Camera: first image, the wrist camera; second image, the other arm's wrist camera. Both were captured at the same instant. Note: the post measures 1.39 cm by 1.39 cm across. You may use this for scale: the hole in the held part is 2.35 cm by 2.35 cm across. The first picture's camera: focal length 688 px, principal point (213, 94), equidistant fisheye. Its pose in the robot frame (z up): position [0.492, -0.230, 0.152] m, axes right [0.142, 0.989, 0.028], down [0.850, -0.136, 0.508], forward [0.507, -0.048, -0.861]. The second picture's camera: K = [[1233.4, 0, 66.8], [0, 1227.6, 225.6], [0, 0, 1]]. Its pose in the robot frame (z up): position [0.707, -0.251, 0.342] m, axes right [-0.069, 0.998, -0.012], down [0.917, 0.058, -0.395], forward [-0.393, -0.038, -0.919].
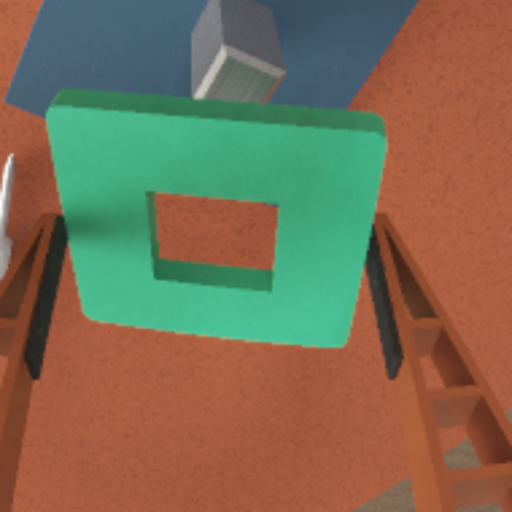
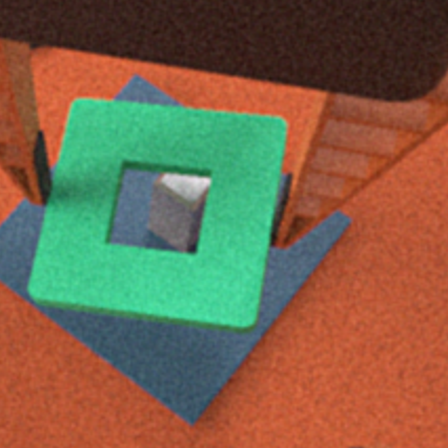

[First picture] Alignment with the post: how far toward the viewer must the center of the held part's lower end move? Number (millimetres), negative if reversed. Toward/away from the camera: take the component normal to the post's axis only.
19.6
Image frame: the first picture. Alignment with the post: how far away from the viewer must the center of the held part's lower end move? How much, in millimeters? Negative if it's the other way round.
-19.6
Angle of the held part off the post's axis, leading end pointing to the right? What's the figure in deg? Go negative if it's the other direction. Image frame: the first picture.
10
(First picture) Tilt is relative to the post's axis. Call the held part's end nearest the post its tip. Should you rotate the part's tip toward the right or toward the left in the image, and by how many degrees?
Toward the left, 10°
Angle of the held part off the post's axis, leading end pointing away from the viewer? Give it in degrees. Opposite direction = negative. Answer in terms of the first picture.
-2
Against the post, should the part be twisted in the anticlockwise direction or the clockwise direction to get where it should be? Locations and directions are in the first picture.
clockwise
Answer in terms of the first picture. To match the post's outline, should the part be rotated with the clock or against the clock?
with
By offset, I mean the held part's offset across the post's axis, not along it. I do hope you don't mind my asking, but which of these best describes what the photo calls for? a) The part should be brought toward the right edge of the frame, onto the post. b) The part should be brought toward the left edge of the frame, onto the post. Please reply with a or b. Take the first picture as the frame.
a
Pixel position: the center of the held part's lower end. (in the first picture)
(216, 223)
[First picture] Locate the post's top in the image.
(239, 89)
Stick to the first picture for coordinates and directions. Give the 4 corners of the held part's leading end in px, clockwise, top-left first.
(55, 86), (387, 112), (346, 327), (91, 299)
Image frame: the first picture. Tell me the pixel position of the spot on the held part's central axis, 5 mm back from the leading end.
(212, 241)
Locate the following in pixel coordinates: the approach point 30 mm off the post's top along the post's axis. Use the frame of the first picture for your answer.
(250, 184)
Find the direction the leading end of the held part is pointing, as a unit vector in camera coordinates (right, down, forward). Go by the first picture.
[0.15, -0.54, 0.83]
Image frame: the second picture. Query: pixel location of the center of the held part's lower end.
(161, 215)
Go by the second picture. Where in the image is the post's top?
(188, 177)
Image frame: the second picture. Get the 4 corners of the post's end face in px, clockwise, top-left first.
(184, 152), (217, 174), (193, 203), (160, 180)
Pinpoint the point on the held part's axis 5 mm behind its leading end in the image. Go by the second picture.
(158, 207)
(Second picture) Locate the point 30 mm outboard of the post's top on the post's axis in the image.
(198, 126)
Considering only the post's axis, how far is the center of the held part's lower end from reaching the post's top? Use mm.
16.3 mm
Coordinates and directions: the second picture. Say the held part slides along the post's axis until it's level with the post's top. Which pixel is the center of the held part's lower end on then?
(157, 239)
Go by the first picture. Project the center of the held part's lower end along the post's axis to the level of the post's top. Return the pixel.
(214, 172)
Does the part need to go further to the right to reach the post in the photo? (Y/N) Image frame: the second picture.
Y
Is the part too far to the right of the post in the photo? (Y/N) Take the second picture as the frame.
N
